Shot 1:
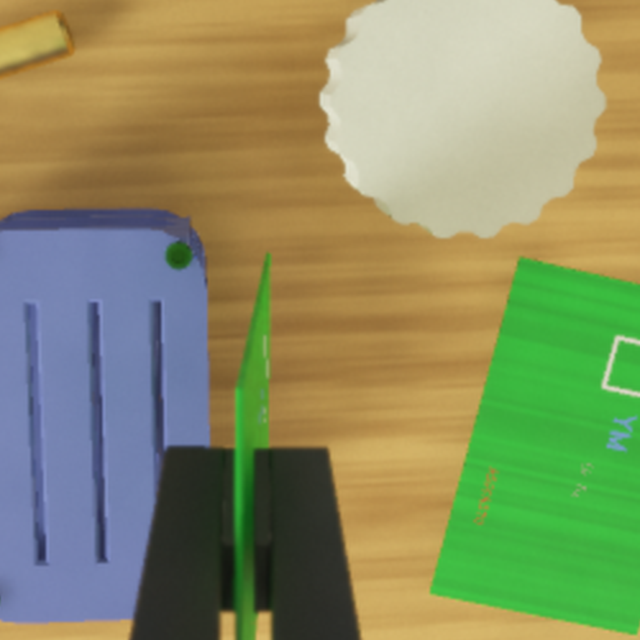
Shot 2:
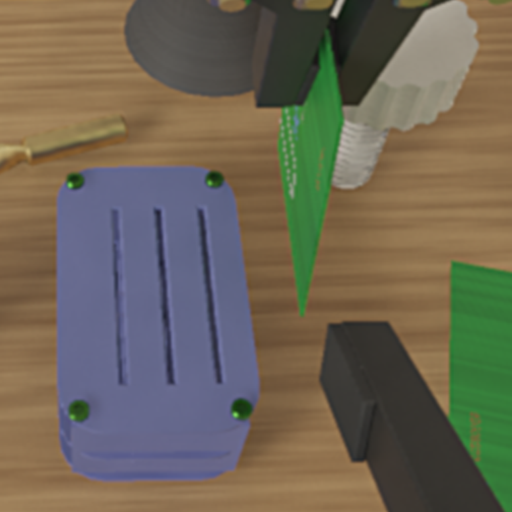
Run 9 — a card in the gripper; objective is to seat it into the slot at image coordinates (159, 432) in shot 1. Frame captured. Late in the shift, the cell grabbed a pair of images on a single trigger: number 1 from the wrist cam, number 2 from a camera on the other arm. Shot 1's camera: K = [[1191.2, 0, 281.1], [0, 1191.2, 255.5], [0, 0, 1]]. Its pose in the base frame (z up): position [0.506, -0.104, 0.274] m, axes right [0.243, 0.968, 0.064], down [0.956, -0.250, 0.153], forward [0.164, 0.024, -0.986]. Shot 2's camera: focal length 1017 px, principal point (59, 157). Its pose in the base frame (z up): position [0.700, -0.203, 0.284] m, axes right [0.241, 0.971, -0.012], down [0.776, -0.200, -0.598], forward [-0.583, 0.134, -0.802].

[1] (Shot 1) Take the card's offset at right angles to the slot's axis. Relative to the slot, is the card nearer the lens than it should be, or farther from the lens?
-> Nearer

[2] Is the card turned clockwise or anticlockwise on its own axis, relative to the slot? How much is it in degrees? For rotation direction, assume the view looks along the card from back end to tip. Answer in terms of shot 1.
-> 1° clockwise

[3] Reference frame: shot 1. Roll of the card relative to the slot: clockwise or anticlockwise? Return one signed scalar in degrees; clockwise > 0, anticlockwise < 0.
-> +1

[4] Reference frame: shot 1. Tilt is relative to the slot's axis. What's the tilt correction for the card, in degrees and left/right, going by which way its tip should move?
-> 5° left

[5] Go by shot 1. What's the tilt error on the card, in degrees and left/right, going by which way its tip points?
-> 5° right

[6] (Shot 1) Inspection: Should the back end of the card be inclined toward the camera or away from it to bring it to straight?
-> The back end should be inclined 2° toward the camera.

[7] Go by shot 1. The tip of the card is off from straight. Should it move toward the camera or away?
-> away

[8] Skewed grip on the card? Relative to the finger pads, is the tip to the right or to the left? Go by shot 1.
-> right

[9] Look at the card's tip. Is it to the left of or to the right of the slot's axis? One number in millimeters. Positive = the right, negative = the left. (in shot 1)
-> +22

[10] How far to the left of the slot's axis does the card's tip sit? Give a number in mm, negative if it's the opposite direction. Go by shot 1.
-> -22
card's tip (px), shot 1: (267, 388)
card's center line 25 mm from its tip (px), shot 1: (261, 431)
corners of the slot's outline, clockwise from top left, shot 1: (152, 305), (160, 305), (166, 555), (158, 555)
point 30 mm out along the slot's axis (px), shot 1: (153, 482)
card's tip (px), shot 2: (289, 227)
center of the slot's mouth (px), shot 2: (210, 289)
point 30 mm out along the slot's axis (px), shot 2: (222, 231)
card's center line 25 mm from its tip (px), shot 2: (297, 177)
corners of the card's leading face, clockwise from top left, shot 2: (277, 150), (281, 150), (302, 312), (299, 312)
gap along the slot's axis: 12 mm
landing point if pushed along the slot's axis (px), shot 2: (282, 251)
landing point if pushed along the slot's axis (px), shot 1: (263, 372)

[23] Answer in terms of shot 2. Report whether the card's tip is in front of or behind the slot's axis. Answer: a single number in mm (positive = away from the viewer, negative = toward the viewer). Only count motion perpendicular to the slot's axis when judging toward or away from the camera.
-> +19

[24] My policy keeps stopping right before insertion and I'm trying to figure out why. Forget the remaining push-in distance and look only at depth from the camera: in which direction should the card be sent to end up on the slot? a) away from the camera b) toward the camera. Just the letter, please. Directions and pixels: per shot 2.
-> b
